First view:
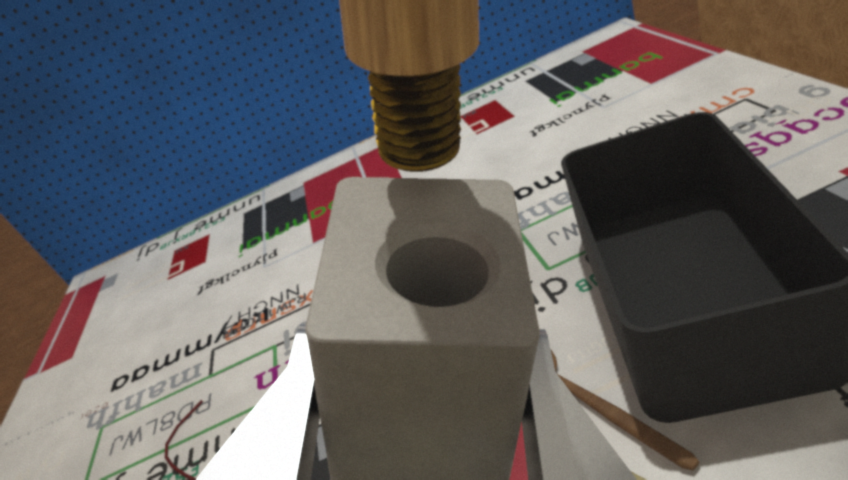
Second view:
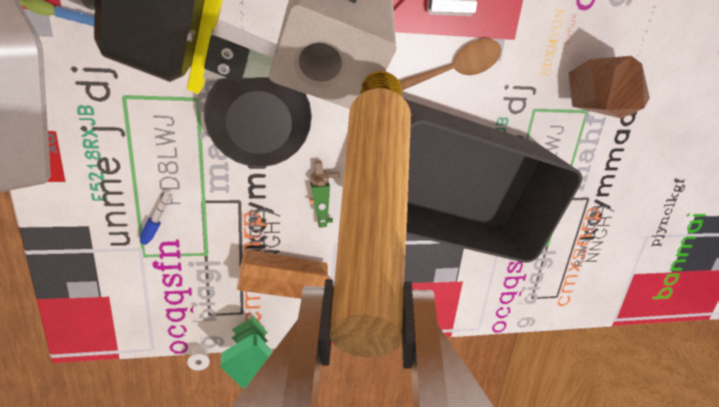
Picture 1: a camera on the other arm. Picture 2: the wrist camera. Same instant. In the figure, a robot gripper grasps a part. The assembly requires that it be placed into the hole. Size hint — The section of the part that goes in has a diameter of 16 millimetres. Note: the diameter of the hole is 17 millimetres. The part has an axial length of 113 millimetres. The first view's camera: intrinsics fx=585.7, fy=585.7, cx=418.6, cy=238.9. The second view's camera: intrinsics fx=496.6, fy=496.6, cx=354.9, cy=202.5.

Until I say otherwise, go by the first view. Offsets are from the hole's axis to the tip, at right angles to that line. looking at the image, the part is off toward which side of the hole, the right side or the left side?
the left side

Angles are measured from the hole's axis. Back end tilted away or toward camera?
toward

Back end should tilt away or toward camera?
away

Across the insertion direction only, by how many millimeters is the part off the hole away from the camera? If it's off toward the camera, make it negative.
+24.4 mm

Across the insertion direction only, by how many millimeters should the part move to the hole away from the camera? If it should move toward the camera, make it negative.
-24.4 mm

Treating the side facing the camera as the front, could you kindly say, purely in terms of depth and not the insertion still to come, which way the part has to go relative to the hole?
Toward the front

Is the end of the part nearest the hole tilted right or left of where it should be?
right

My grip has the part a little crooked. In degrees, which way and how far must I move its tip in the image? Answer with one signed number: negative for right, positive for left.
3.7°
